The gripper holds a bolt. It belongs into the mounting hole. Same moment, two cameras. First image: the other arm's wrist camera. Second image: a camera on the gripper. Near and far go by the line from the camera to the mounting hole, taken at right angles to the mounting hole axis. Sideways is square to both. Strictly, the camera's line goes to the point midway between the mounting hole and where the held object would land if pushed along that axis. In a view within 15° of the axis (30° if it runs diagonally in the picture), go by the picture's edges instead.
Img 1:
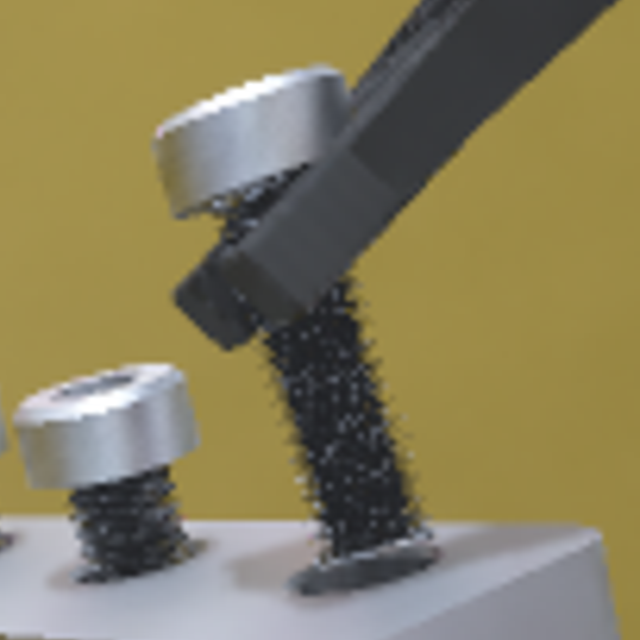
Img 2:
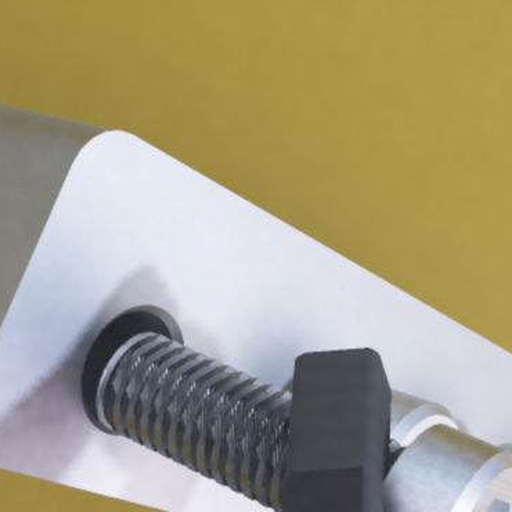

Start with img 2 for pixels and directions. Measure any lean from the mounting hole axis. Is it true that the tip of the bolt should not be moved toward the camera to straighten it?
Yes
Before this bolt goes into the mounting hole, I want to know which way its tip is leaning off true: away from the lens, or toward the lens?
Toward the lens
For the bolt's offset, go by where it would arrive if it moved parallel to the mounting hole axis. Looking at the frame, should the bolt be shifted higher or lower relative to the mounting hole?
Higher
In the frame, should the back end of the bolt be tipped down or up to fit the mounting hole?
up
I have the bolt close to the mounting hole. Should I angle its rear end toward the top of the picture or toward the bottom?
Top
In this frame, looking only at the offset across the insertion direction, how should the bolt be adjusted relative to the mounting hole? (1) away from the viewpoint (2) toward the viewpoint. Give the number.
1
